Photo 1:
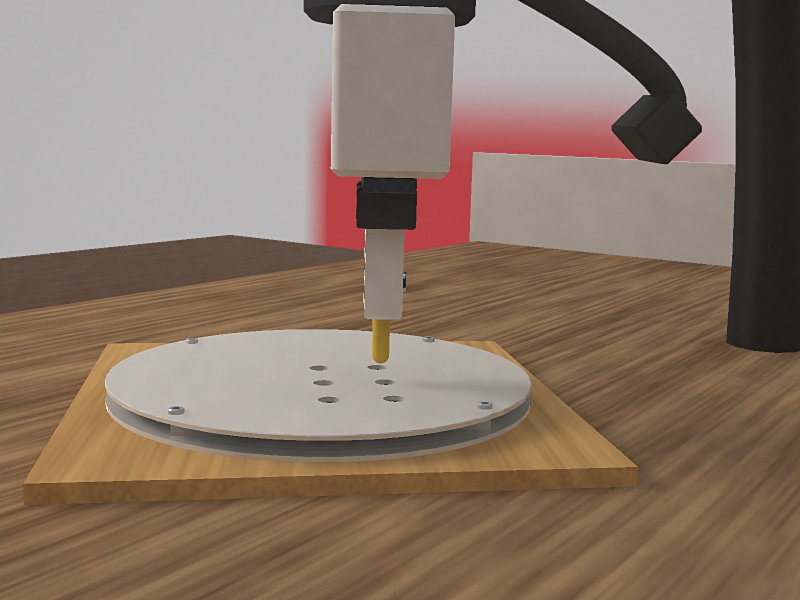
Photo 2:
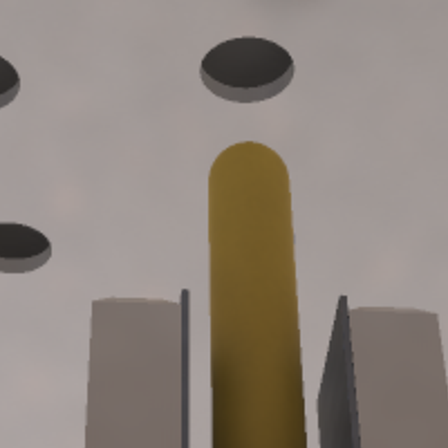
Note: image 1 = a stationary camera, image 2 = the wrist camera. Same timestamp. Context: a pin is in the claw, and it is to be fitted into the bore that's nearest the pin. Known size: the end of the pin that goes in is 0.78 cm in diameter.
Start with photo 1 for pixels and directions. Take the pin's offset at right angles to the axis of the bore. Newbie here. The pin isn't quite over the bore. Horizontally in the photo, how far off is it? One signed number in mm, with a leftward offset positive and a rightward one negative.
+2.4 mm
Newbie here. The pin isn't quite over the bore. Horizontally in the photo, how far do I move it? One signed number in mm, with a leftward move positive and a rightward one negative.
-2.4 mm
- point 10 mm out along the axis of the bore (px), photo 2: [250, 145]
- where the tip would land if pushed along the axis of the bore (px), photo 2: [244, 87]
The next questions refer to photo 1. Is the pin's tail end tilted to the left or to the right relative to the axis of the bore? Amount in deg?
0°
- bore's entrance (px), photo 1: [385, 382]
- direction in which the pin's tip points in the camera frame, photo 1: [-0.03, 0.98, 0.17]
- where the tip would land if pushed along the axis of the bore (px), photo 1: [379, 382]
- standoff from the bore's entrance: 8.7 mm
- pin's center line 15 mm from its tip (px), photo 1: [381, 330]
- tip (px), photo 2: [247, 152]
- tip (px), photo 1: [380, 363]
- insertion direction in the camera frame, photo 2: [0.02, -0.70, 0.71]
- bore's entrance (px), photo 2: [246, 70]
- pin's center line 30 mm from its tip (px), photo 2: [258, 424]
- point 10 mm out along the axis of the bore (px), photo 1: [385, 360]
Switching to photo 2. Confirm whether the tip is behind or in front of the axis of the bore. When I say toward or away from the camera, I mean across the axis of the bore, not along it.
behind
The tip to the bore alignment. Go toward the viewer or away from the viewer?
toward
